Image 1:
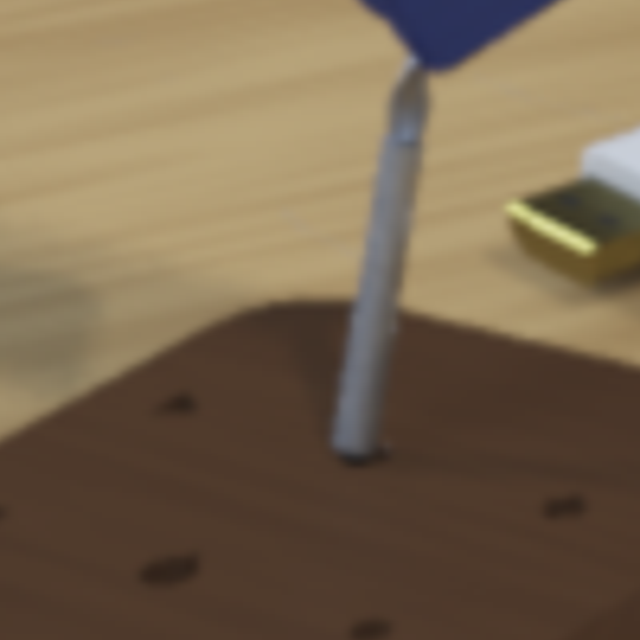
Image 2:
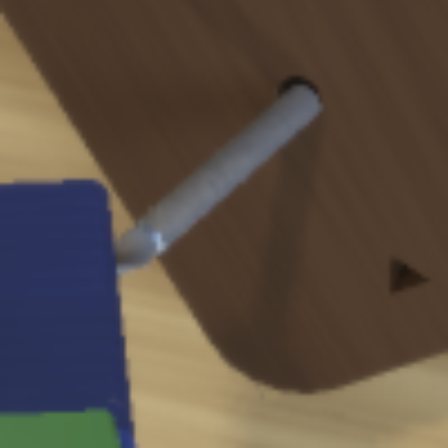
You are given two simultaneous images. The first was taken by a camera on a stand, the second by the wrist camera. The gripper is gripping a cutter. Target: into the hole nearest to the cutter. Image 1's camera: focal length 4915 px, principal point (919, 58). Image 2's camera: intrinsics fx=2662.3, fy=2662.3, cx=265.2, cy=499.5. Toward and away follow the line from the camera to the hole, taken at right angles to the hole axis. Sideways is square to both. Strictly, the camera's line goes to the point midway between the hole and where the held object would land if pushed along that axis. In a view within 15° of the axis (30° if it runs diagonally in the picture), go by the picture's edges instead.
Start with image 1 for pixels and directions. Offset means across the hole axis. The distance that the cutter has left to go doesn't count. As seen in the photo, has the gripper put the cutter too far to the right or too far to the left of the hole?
It has put it too far to the left.

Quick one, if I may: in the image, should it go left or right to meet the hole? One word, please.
right

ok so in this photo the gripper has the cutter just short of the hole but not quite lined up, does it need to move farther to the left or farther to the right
farther to the right

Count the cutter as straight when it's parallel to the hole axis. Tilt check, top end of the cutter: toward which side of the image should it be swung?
Left

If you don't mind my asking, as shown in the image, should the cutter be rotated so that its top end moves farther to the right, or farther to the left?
Its top end should move 17° farther to the left.

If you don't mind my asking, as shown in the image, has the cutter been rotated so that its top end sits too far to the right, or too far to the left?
Its top end sits 17° too far to the right.

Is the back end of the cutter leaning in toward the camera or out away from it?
away

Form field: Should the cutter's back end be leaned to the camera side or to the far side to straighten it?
The back end should be leaned 9° to the camera side.
